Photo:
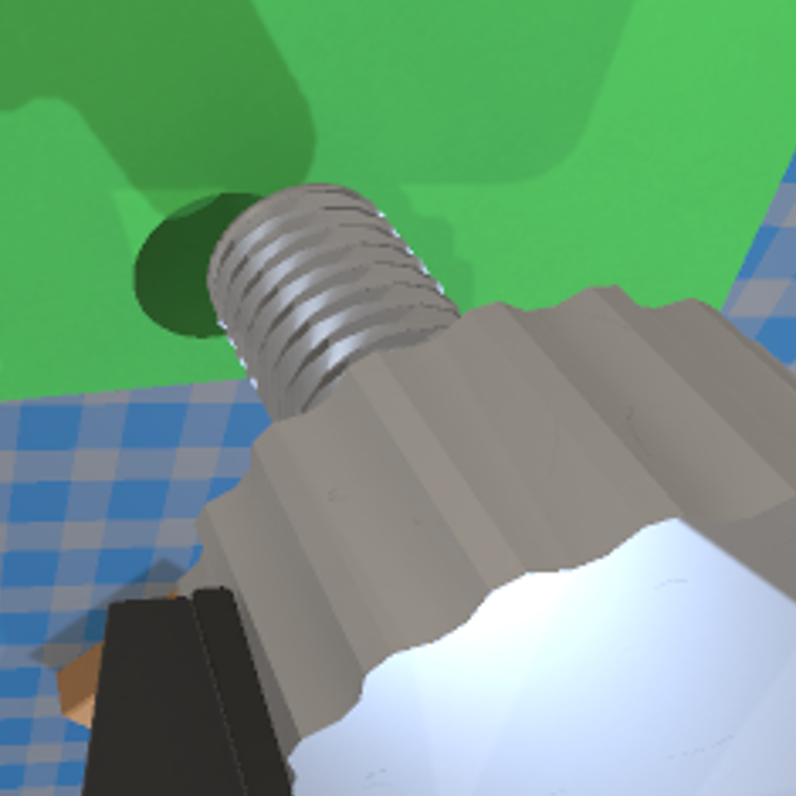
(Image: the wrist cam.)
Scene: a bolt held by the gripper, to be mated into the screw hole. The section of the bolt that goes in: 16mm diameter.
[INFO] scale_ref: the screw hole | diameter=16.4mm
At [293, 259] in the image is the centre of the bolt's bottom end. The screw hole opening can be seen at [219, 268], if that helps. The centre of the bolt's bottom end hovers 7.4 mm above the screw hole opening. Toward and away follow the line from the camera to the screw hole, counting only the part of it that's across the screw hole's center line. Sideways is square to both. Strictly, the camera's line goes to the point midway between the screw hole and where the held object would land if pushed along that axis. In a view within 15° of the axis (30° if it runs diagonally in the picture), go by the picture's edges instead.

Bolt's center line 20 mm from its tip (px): [397, 417]
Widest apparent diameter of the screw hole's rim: 179 px
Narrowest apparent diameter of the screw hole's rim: 137 px
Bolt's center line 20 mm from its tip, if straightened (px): [380, 418]
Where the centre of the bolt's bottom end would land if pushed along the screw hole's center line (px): [268, 213]

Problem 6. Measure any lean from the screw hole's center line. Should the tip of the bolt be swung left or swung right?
It should be swung right.

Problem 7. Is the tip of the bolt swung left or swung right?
It's swung left.

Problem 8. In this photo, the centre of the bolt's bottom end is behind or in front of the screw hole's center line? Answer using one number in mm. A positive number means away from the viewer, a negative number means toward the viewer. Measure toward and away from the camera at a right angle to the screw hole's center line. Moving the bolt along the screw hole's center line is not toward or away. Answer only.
-3.3

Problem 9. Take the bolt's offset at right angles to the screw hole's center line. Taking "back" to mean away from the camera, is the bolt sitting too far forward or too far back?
too far forward

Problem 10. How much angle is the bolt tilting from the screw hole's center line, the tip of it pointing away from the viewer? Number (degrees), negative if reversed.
-2
